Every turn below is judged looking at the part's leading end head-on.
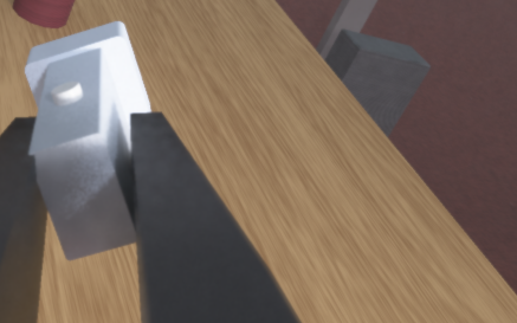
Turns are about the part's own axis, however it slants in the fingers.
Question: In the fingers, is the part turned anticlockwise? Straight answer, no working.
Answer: no
